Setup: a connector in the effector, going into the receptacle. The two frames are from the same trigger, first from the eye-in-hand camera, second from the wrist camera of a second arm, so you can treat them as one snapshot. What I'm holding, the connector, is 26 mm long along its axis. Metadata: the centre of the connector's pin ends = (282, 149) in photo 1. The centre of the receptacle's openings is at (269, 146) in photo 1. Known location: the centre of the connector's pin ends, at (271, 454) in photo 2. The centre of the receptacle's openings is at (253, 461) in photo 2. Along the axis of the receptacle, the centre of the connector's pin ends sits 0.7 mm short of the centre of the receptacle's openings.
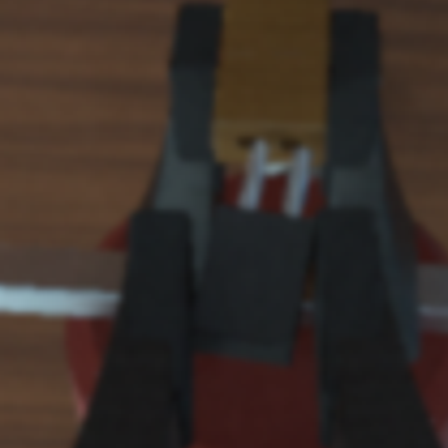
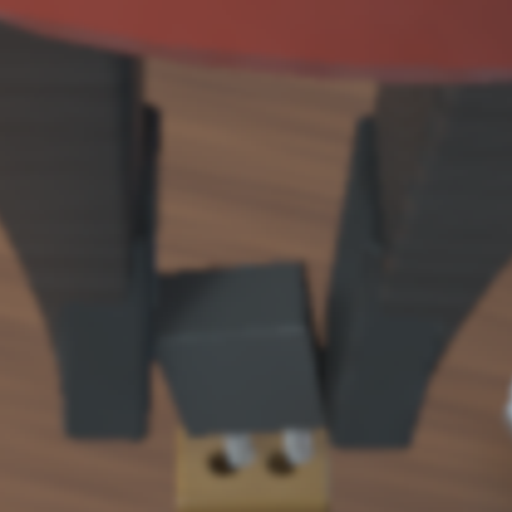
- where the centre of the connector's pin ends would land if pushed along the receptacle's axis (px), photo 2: (271, 458)
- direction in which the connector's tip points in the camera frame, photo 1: [0.16, -0.82, 0.54]
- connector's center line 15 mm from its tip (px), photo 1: (258, 261)
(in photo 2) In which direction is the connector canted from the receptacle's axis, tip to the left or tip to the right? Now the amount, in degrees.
8° right
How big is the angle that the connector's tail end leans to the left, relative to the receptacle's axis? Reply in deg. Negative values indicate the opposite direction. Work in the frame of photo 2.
8
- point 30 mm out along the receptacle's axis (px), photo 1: (255, 373)
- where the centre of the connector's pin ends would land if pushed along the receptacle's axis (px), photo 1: (282, 145)
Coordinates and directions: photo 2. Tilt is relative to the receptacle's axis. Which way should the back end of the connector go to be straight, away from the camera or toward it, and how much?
Away from the camera, 6 degrees.
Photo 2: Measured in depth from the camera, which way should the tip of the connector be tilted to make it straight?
Toward the camera
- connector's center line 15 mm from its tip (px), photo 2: (248, 372)
